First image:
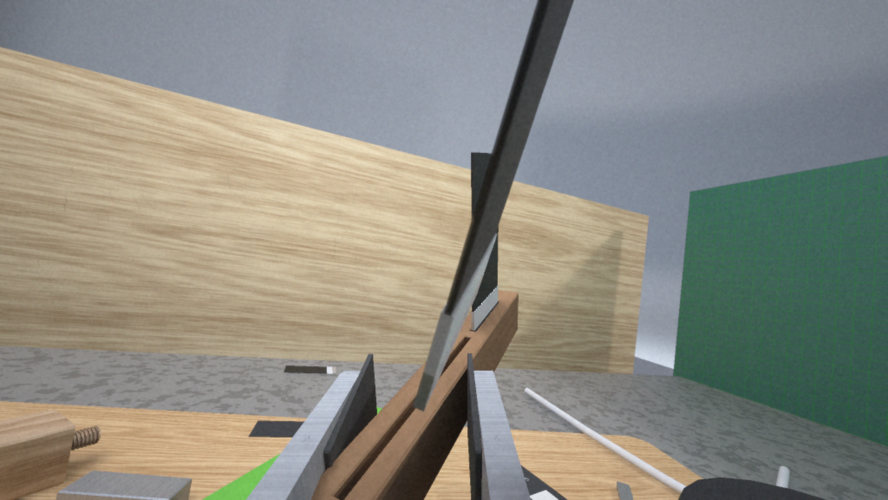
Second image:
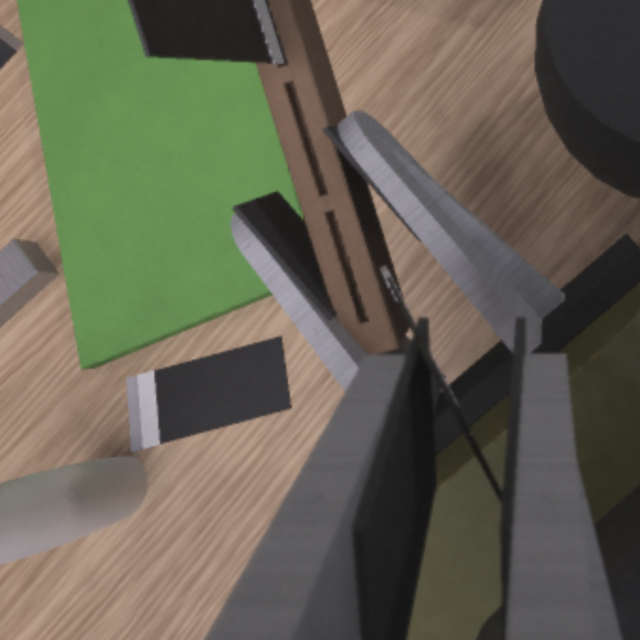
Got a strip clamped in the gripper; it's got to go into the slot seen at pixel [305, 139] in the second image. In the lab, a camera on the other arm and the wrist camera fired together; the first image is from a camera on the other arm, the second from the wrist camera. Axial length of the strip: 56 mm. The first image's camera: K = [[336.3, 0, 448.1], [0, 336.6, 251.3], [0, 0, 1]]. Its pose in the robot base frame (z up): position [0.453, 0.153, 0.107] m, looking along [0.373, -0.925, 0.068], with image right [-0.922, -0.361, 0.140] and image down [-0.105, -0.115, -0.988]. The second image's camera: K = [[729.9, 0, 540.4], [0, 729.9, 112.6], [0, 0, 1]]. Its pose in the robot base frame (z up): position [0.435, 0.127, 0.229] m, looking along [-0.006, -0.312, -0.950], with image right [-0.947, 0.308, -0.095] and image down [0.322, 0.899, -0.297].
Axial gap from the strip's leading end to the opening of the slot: 29 mm
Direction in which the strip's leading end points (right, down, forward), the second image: [-0.29, 0.03, 0.96]

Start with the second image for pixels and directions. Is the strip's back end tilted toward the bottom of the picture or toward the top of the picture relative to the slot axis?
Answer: Up

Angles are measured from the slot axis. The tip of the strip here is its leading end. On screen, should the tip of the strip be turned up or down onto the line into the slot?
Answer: up

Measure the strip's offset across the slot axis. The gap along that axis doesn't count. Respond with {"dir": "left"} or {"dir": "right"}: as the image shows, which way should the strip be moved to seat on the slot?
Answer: {"dir": "left"}

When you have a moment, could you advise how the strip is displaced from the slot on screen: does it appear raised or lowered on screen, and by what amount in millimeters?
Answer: Lowered, 30 mm

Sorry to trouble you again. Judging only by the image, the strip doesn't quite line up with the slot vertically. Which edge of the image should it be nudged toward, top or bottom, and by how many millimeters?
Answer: Top, 30 mm
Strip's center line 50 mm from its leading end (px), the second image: (472, 442)
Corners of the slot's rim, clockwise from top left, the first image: (464, 335), (471, 337), (430, 387), (423, 385)
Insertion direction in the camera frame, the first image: [0.02, 0.97, 0.25]

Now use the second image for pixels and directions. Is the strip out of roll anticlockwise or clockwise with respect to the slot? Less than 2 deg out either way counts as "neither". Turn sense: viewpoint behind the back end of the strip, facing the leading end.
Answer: Anticlockwise
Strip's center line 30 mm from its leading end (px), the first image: (543, 57)

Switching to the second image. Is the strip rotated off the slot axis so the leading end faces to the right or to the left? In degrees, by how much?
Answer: Left, 17.3 deg

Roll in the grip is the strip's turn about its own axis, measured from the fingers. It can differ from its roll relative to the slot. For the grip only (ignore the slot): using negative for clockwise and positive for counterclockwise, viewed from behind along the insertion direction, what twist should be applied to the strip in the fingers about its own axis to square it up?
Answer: -26.9°

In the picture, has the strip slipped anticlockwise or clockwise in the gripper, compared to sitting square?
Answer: anticlockwise
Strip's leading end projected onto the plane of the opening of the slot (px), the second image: (439, 281)
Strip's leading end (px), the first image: (453, 335)
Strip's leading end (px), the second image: (414, 327)
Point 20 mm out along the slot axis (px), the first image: (448, 286)
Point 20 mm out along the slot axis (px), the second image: (270, 148)
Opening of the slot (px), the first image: (450, 358)

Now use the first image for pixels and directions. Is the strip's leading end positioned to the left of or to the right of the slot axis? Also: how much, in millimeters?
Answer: Right, 1 mm

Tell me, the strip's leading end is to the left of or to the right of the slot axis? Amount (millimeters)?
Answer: Right, 1 mm

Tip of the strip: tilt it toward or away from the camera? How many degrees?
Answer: Toward, 8.4°
